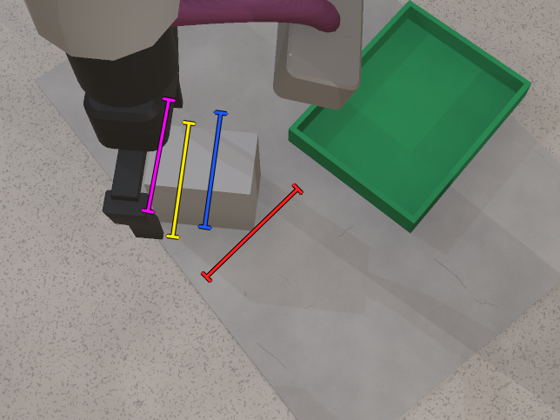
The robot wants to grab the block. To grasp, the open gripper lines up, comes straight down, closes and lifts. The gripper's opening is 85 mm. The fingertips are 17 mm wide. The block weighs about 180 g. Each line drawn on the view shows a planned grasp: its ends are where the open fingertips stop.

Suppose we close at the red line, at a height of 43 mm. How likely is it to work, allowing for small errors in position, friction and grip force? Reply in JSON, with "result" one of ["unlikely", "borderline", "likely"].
{"result": "unlikely"}
